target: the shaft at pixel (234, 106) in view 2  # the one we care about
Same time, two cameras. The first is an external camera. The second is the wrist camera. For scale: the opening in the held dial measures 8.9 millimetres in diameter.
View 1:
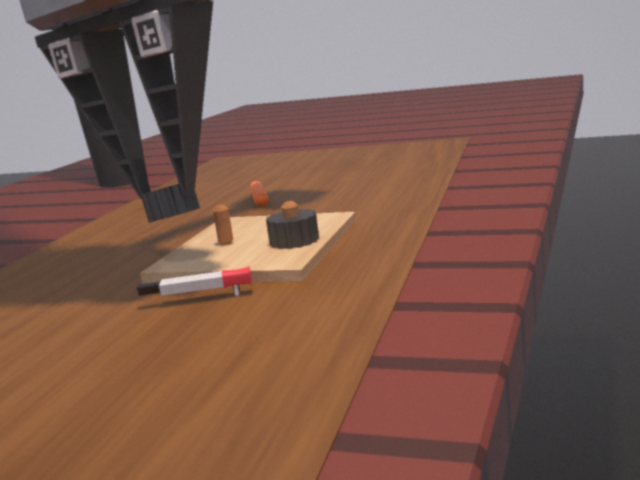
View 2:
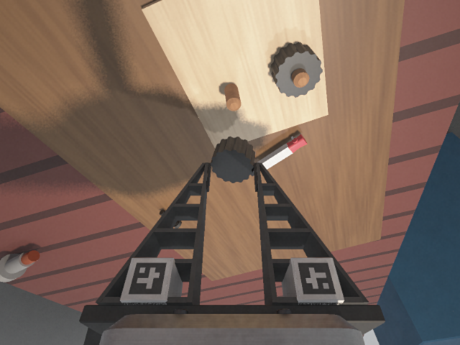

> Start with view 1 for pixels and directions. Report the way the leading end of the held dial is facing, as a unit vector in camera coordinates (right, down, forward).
[0.28, 0.96, 0.07]

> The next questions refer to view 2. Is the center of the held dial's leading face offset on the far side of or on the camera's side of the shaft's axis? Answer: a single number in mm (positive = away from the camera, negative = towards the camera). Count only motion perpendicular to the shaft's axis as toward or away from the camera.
+32.0

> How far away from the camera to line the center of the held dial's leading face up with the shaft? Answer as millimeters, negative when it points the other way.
-32.0

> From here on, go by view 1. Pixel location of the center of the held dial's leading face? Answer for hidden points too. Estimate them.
[174, 215]

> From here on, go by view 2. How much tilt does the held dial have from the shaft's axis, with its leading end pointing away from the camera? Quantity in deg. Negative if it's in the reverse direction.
+6

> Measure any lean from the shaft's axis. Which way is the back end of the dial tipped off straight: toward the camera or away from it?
The back end is tipped toward the camera.

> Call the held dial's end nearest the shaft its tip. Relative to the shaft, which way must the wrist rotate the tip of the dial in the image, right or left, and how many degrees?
Left, 14 degrees

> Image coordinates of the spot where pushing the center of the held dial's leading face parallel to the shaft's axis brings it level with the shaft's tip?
[234, 149]

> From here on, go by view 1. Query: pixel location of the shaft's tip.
[219, 205]

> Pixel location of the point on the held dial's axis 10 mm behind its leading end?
[169, 196]

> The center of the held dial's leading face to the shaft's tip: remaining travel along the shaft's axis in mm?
3.7 mm

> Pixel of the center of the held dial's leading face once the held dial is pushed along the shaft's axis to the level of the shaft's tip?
[176, 222]

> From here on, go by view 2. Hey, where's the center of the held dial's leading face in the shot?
[235, 153]

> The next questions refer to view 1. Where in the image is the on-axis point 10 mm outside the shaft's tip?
[216, 187]

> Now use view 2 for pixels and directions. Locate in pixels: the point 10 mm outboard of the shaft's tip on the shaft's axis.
[235, 116]

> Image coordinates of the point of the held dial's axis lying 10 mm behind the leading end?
[232, 163]

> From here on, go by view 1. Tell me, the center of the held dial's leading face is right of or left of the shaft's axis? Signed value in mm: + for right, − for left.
-23.4
